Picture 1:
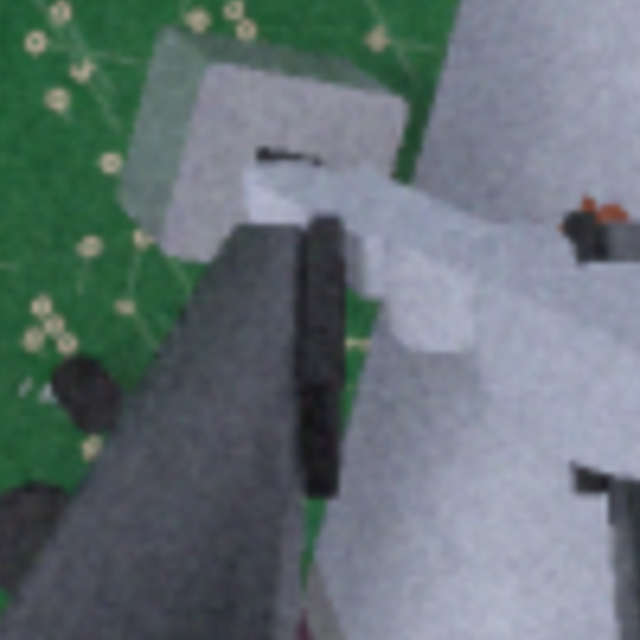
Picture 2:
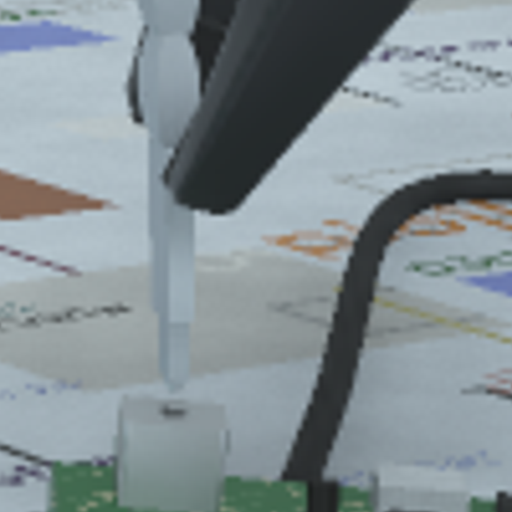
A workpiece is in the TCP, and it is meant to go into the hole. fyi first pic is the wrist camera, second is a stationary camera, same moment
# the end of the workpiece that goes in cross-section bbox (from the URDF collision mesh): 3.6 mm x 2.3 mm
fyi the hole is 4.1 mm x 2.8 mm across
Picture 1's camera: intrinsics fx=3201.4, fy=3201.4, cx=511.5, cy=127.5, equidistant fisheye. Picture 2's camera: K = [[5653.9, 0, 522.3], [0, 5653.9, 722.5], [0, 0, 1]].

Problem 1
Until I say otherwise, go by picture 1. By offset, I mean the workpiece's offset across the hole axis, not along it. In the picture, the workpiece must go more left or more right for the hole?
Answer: More right

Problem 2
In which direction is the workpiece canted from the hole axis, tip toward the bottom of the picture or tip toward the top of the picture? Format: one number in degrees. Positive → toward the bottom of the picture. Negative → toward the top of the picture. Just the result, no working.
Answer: 7

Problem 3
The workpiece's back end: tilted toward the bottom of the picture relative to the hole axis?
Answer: No

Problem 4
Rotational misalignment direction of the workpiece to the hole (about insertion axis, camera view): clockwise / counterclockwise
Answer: counterclockwise

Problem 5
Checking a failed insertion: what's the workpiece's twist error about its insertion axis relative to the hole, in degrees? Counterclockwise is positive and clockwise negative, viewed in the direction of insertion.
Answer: 15°

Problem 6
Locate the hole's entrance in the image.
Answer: (285, 176)

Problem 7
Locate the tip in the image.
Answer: (262, 177)

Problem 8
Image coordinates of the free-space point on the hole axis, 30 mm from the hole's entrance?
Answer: (475, 339)

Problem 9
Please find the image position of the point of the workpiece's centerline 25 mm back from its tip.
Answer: (415, 253)

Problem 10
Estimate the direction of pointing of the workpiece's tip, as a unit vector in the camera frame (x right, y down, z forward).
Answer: [-0.37, -0.13, 0.92]

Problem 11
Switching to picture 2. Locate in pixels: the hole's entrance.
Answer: (174, 412)

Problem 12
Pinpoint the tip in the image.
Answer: (174, 390)

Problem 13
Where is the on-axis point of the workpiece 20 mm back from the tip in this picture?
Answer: (171, 211)

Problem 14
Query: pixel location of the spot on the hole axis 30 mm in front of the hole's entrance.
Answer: (200, 143)

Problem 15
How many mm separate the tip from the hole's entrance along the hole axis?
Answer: 3 mm

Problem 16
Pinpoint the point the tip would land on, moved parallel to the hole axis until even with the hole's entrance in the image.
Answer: (172, 418)

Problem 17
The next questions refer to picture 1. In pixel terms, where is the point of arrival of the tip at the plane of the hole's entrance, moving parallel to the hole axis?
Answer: (246, 163)
